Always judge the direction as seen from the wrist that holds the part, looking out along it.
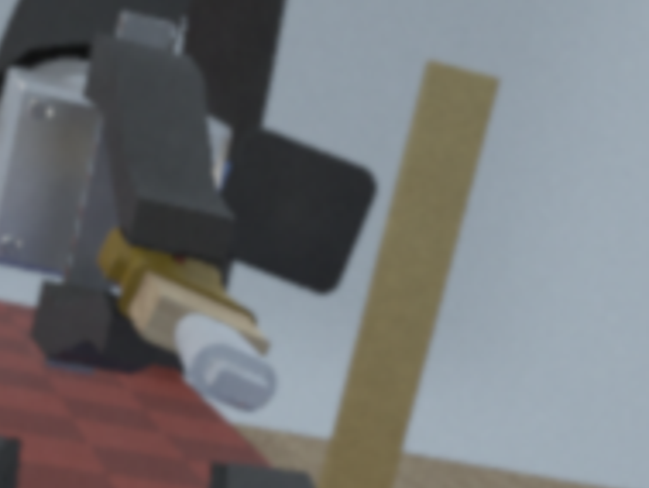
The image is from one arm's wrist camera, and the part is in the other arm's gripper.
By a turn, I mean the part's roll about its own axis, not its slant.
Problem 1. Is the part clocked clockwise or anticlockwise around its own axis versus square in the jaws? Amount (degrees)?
12° anticlockwise

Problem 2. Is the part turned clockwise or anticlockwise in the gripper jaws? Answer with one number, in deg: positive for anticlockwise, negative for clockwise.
12
